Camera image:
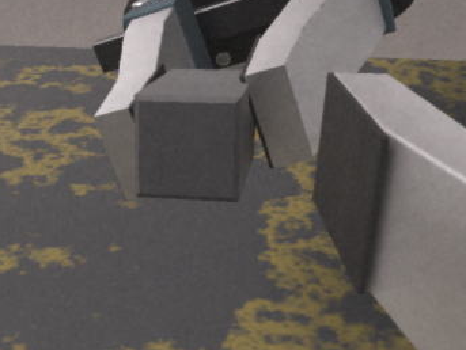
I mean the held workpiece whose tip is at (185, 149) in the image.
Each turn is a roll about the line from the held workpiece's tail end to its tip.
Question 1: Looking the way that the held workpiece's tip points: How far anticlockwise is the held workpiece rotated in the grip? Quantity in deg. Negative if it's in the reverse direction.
17
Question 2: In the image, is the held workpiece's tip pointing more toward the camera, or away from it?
Toward
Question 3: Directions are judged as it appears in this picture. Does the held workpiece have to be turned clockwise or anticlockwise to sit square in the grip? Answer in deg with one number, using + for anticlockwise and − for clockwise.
17
